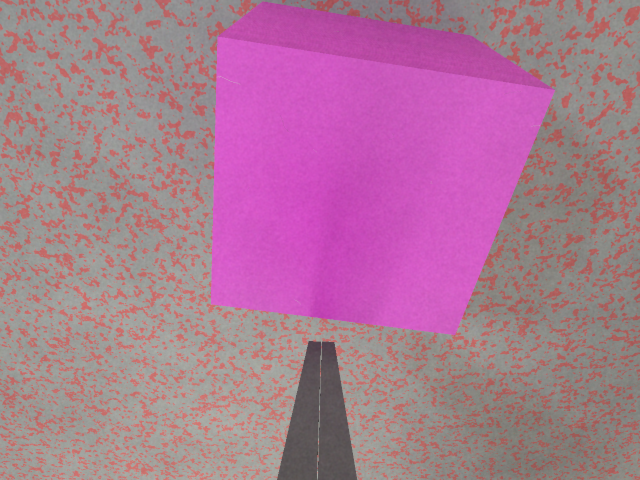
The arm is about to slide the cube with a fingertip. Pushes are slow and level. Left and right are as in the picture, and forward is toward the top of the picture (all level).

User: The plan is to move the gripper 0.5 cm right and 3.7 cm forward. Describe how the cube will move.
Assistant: It slides along with almost no turn.
